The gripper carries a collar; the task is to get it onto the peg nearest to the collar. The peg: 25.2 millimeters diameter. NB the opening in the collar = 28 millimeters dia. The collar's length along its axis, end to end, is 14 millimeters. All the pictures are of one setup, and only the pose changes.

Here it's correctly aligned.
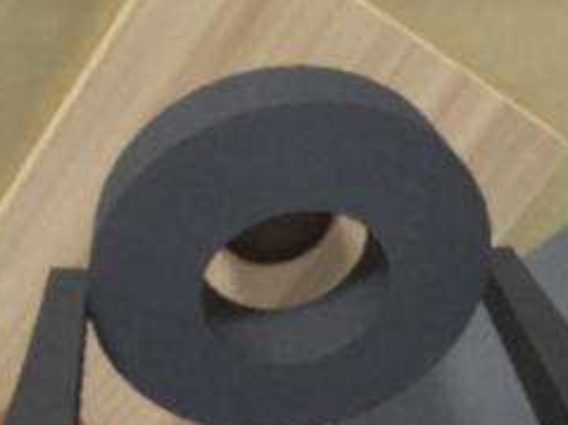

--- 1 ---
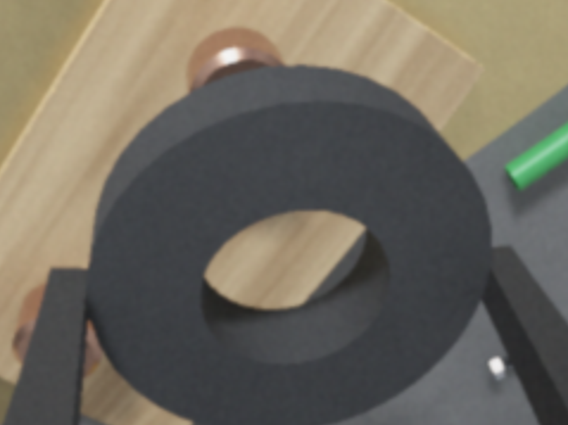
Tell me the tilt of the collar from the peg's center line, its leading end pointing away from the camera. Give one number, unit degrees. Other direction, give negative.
0

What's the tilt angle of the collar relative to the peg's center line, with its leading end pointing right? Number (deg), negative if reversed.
0

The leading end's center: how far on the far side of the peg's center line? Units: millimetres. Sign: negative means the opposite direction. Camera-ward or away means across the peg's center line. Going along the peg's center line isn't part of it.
0.0

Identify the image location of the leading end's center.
(281, 240)

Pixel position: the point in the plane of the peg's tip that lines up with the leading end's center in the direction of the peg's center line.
(241, 102)

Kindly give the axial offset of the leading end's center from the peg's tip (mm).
59.1 mm
